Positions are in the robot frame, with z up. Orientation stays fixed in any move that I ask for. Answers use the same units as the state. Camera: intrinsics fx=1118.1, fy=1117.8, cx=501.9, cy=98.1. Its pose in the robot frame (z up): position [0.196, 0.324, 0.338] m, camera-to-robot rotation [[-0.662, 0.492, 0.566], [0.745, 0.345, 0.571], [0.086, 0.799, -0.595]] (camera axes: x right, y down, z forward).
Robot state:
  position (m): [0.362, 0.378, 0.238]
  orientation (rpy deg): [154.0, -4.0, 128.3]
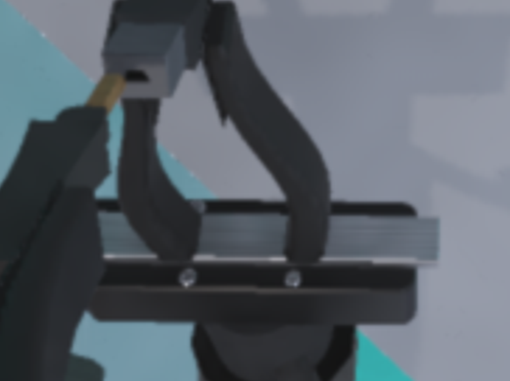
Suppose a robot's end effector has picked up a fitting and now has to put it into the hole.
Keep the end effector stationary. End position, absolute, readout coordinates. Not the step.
[0.362, 0.378, 0.238]

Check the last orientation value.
[154.0, -4.0, 128.3]
